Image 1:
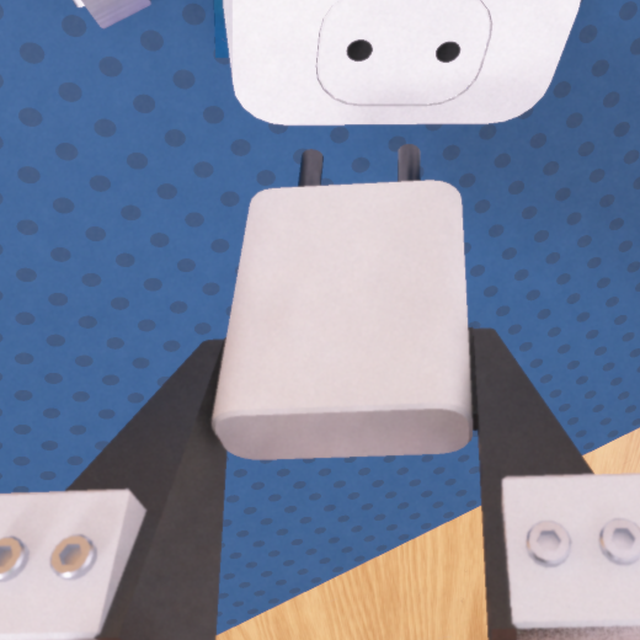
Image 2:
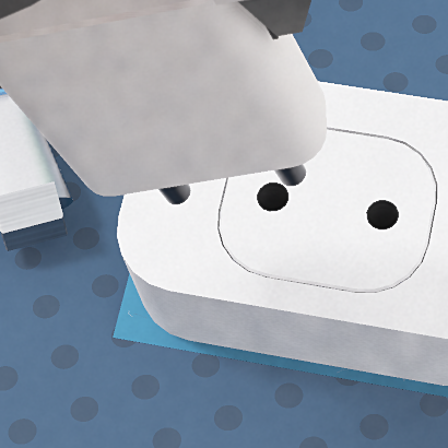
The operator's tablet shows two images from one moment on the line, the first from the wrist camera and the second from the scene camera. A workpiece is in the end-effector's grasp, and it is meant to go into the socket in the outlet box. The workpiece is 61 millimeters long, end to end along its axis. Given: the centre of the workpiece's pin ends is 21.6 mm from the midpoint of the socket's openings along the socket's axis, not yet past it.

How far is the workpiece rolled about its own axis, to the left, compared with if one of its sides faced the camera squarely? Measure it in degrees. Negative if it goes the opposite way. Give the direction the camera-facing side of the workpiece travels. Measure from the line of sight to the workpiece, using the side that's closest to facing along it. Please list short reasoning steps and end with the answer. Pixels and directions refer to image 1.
Across its tip, its midline runs from [302, 156] to [419, 150]
Square to the camera, that would run from [301, 148] to [419, 157]
So it's rolled about 10° to the left
So: 10
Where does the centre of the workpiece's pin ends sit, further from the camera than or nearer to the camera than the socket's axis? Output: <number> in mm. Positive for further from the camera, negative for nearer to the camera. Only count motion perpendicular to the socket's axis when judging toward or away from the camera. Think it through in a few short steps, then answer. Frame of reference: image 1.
Image 1: tip at [360, 153], socket at [404, 51]
Image 2: tip at [235, 184], socket at [327, 205]
Let g be the gap along the axis, d the offset away from image 1's camera, and s the offset to the right in image 1
s ≈ -14.0 mm
In image 1 it looks 15.4 mm out along the axis: 0.63 g + 0.77 d + 0.05 s = 15.4
In image 2 it looks 5.2 mm out along the axis: 0.4 g - 0.92 d + 0.04 s = 5.2
Solving: g = 21.7 mm, d = 3.2 mm
So: 3.2
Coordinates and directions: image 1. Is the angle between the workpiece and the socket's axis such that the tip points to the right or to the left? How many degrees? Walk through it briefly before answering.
Tip at [360, 153]
50 mm back along its center line: [347, 369]
If it were straight, that would be at [414, 371]
The difference has a component of 62.0 px to the left
At about 6.27 px/mm, that's 62.0 / 6.27 = 9.9 mm
Its rear end leans asin(9.9 / 50) = 11° that way, so its tip points to the right
So: 11 degrees right
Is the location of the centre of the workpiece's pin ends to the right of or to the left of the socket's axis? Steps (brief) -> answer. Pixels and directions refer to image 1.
Tip at [360, 153], socket at [404, 51]
Gap along the axis ≈ 21.6 mm
Pushed straight in, it lands at [343, 81]
Its miss has a component of 67.0 px to the left
Scale that way ≈ 4.78 px/mm
Offset = 67.0 / 4.78 = 14.0 mm
So: Left
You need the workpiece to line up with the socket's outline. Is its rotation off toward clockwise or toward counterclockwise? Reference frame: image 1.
It's off toward counterclockwise.
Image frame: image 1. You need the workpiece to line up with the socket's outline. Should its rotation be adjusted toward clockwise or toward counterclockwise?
It should be adjusted toward clockwise.
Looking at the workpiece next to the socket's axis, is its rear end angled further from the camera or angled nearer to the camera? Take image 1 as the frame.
Nearer
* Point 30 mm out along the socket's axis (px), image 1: [436, 152]
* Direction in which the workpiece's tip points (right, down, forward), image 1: [0.00, -0.79, 0.61]
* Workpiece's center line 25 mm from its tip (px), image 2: [183, 109]
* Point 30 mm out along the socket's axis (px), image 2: [317, 128]
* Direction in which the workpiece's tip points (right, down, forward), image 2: [0.28, 0.43, 0.86]
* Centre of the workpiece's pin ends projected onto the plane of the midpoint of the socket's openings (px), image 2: [248, 236]
